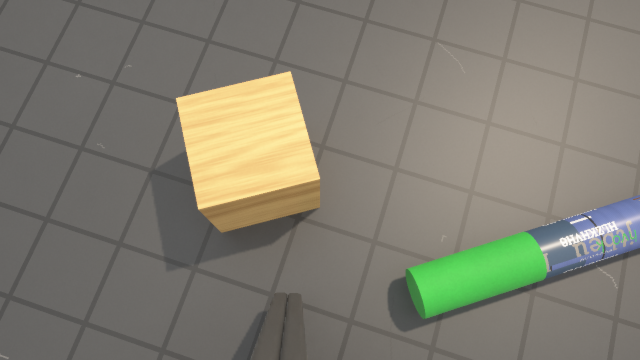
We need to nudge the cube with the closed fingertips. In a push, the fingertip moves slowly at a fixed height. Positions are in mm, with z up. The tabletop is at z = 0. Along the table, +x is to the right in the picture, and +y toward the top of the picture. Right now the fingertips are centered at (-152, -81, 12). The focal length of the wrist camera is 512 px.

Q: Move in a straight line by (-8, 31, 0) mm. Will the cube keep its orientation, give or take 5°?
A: Yes

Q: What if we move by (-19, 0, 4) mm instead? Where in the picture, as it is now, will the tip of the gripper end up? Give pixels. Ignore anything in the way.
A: (224, 297)
